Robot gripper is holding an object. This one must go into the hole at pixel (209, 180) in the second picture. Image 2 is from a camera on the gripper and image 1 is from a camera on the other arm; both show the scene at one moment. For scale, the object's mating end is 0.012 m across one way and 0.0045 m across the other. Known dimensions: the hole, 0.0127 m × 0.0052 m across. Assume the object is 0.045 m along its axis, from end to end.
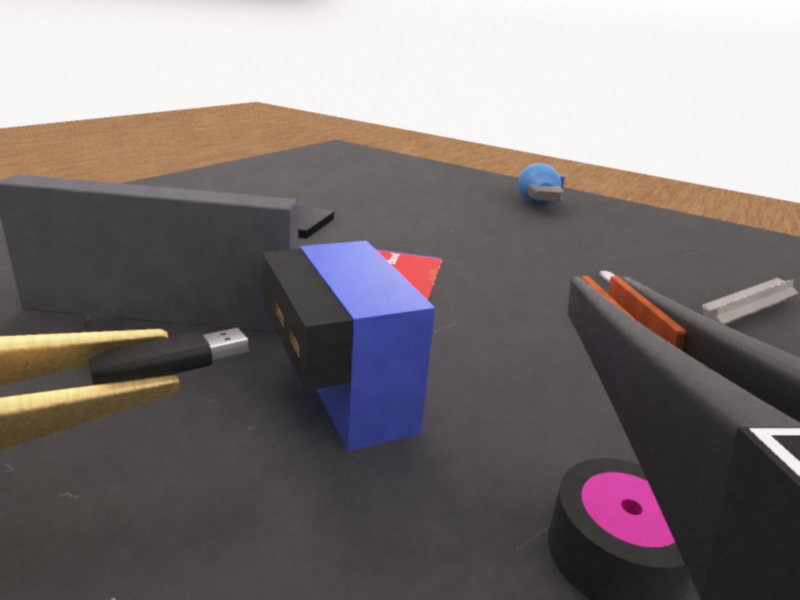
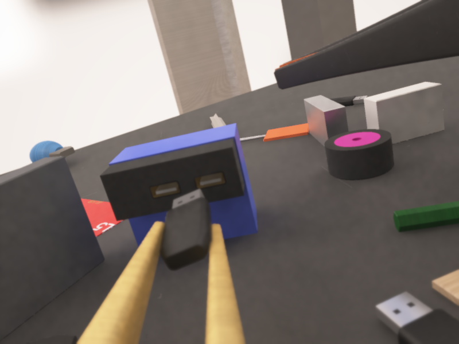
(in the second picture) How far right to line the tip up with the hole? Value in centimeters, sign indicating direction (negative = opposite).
0.63

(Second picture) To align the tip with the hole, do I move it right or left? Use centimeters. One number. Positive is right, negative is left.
0.63

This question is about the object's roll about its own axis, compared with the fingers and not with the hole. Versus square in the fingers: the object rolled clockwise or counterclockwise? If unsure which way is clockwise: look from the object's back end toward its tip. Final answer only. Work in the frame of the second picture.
counterclockwise

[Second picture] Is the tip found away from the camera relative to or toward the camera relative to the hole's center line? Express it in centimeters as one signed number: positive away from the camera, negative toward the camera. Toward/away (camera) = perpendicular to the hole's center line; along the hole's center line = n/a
0.44

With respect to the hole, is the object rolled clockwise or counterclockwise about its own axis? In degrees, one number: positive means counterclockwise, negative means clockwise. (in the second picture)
10

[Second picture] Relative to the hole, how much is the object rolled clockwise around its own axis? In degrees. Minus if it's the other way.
-10

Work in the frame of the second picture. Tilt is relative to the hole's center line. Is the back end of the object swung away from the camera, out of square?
No

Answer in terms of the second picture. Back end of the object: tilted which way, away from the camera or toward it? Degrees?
Toward the camera, 2°

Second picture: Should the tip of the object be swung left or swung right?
It should be swung right.
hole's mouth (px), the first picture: [294, 342]
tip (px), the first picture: [243, 339]
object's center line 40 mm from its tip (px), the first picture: [108, 369]
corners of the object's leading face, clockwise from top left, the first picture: [237, 327], [248, 338], [249, 351], [239, 339]
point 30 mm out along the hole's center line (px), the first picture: [197, 356]
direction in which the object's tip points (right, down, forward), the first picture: [0.86, -0.19, 0.47]
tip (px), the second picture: [189, 198]
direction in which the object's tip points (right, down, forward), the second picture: [-0.07, -0.34, 0.94]
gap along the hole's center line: 1.49 cm
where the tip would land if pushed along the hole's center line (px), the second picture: [193, 185]
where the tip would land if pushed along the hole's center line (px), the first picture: [288, 332]

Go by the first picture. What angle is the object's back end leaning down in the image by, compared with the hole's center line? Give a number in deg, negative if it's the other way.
4
